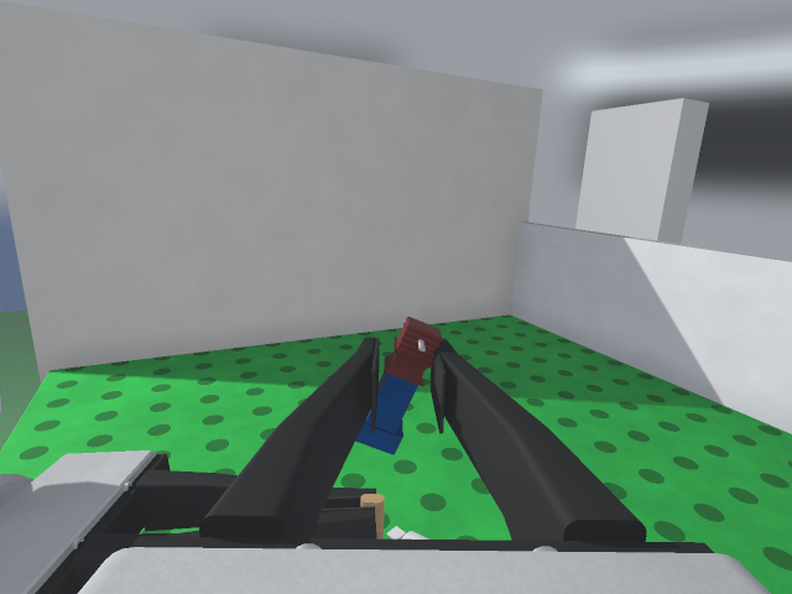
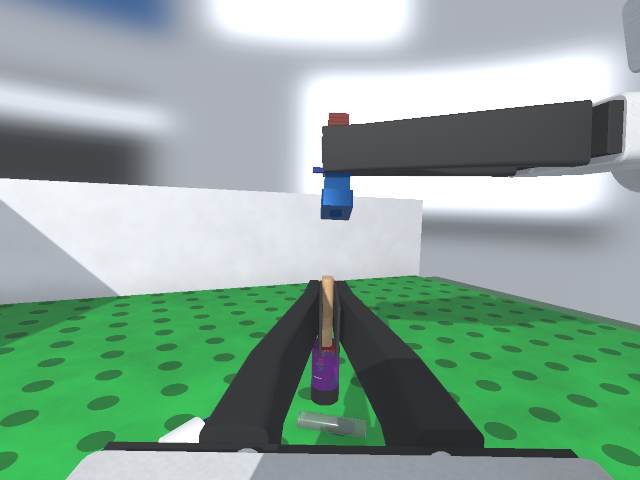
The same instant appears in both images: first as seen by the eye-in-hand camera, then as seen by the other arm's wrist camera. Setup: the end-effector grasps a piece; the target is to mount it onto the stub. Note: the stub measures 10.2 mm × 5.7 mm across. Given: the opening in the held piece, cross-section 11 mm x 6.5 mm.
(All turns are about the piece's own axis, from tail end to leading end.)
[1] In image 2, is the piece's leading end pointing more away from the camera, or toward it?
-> Toward
